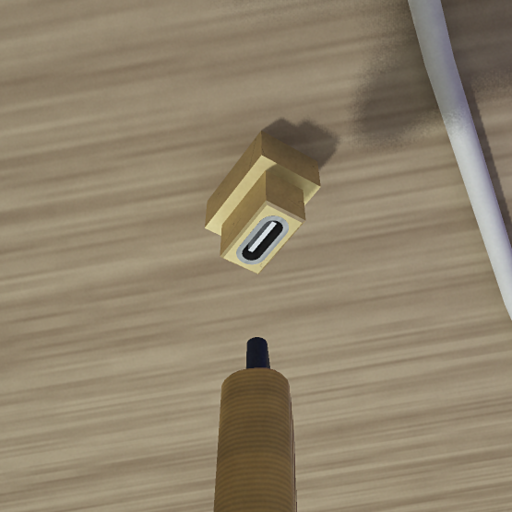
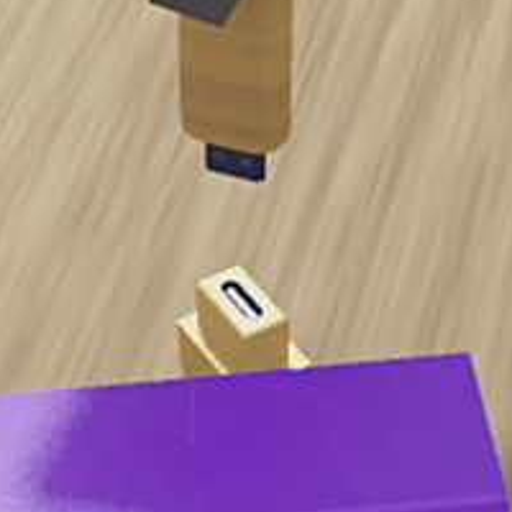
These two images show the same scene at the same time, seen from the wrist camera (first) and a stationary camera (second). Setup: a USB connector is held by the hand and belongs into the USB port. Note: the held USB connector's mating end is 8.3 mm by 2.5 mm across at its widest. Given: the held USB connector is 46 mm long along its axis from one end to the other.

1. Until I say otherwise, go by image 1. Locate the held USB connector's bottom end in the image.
[259, 358]
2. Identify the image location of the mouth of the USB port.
[262, 240]
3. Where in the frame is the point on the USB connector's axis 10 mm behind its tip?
[258, 427]
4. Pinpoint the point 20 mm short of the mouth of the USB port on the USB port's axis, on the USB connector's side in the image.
[263, 344]
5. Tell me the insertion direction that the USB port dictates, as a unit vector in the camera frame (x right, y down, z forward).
[-0.08, -0.59, 0.81]
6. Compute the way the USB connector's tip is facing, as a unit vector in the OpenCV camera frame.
[-0.06, -0.57, 0.82]
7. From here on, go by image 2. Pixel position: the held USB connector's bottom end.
[235, 172]
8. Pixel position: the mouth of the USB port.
[241, 299]
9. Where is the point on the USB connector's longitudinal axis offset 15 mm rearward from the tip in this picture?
[235, 80]
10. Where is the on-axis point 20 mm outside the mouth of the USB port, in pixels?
[238, 186]
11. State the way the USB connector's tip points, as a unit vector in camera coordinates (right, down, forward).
[0.00, 0.76, 0.65]
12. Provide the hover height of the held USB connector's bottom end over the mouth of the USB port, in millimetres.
22 mm
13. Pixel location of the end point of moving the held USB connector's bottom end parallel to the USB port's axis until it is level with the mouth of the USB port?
[239, 295]
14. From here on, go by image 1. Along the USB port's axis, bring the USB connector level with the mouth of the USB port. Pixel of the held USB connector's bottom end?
[258, 243]
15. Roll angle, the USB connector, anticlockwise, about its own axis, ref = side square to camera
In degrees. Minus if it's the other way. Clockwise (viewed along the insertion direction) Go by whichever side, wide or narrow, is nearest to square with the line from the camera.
6
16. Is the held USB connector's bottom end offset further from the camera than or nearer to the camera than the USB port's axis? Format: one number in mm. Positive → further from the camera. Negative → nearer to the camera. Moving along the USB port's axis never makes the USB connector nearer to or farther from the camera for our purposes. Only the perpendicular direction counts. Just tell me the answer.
1
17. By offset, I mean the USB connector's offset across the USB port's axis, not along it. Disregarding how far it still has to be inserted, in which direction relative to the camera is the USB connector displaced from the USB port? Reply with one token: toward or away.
away
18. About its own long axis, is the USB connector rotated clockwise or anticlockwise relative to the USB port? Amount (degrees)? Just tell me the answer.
Anticlockwise, 38°
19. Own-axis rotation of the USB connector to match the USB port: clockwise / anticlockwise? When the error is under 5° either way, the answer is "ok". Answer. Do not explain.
Clockwise
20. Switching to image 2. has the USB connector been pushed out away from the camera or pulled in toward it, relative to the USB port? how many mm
pushed out away from the camera, 1 mm
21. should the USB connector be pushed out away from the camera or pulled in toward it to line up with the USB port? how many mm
pulled in toward the camera, 1 mm
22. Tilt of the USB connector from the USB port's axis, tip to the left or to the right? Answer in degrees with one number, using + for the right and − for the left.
-1
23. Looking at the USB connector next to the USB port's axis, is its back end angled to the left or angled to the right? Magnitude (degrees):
Right, 1°
